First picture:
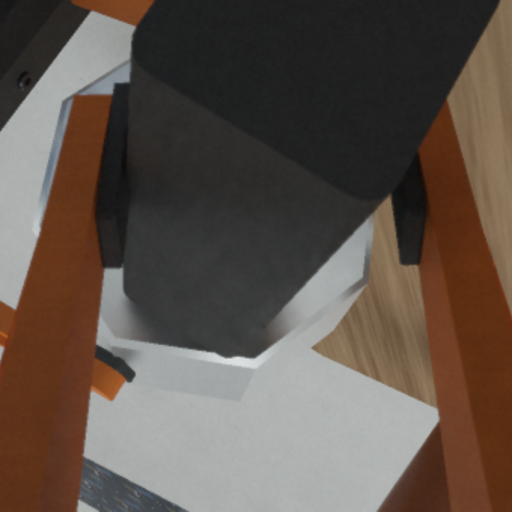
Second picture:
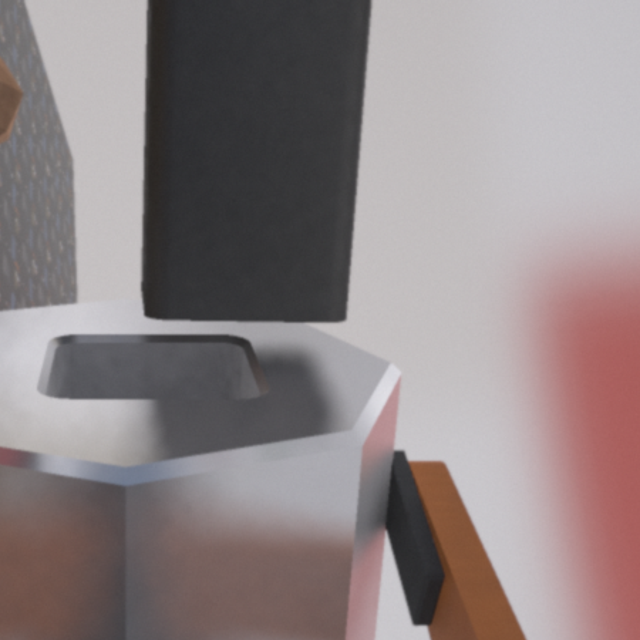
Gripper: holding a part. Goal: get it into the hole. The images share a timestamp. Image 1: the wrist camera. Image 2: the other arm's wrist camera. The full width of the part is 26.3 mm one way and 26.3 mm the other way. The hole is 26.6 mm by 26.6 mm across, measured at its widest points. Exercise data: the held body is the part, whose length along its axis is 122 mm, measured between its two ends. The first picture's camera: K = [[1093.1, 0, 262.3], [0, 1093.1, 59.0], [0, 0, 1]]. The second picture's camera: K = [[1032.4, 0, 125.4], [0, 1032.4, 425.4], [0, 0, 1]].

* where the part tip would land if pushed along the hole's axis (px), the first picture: [210, 275]
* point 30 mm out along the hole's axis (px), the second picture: [153, 128]
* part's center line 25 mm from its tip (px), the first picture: [223, 241]
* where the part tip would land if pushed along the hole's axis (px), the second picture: [235, 343]
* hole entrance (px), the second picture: [151, 363]
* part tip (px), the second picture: [236, 303]
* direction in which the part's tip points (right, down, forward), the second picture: [-0.02, 0.96, 0.29]
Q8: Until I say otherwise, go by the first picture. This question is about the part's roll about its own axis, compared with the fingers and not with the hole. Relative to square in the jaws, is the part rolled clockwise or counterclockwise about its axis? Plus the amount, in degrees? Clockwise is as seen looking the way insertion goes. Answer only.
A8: 31° clockwise
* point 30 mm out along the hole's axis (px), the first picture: [205, 150]
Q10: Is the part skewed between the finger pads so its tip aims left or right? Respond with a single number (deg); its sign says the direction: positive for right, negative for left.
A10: -7
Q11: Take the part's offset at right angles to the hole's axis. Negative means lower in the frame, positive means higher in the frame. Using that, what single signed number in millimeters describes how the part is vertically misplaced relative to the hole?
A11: -15 mm
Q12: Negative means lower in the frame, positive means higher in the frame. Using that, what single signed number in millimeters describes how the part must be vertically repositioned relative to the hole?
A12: +15 mm
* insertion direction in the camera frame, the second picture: [0.00, 0.93, 0.36]
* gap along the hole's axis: 6 mm
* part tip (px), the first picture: [211, 268]
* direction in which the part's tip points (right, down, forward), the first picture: [-0.12, 0.36, 0.92]
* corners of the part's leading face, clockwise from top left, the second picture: [140, 286], [314, 289], [351, 323], [144, 320]
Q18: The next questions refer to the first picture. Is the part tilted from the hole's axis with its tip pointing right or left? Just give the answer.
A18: left
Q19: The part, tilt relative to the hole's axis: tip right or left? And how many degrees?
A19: 3° left
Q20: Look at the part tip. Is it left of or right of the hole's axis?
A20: right
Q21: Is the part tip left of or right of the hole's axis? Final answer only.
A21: right
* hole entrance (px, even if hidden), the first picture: [201, 200]
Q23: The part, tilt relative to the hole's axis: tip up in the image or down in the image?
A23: up
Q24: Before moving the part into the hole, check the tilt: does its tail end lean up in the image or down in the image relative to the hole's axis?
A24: down
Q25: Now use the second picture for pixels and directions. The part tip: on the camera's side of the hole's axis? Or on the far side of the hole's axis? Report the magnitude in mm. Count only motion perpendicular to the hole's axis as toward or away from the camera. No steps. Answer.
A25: 10 mm to the far side
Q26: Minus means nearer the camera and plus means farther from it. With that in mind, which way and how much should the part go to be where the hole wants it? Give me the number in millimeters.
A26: -10 mm
